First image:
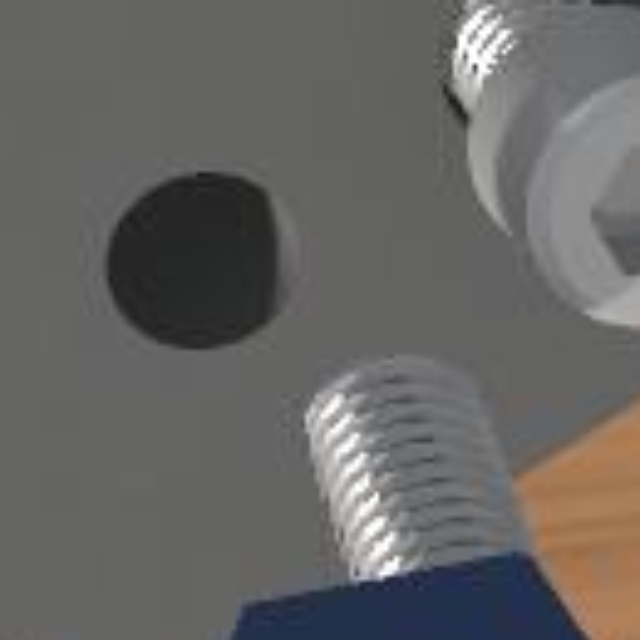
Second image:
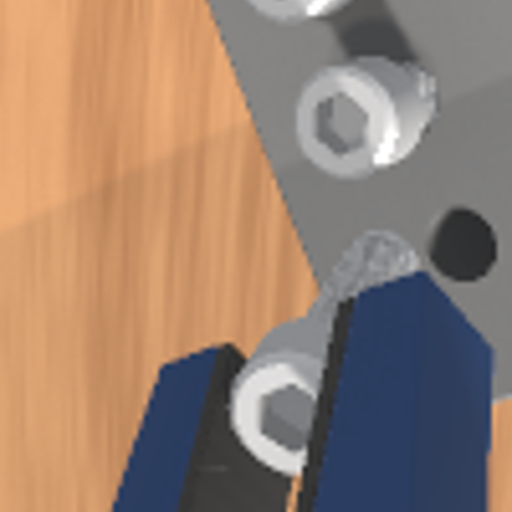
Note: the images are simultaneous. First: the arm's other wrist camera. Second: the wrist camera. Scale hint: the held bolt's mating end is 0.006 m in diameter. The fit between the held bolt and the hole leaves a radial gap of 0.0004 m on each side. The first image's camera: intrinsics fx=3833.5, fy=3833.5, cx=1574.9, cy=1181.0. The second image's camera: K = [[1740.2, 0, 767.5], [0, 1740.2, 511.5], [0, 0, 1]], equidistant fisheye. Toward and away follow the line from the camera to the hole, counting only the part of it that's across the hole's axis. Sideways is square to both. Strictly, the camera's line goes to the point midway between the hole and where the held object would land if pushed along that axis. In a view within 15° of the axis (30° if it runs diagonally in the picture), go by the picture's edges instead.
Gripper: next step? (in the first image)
Swing the held bolt's back end 12 deg right and 8 deg to the near side, pivoting on its tip. Shift the held bolt 2 mm left. Then slide it straight in.
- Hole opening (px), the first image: (204, 262)
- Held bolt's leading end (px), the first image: (392, 418)
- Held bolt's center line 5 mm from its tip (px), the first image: (429, 522)
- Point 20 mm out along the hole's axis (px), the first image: (406, 545)
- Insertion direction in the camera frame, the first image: [-0.54, -0.60, 0.60]
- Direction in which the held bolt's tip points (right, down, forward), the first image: [-0.39, -0.77, 0.50]
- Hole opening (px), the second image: (461, 245)
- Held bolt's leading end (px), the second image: (382, 263)
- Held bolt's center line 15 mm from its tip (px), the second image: (334, 345)
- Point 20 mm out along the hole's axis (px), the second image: (357, 308)
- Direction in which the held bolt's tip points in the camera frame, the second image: [0.04, -0.52, 0.86]
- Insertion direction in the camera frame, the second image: [0.24, -0.38, 0.90]
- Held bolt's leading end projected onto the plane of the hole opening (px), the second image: (452, 223)
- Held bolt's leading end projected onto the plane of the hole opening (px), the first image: (254, 231)
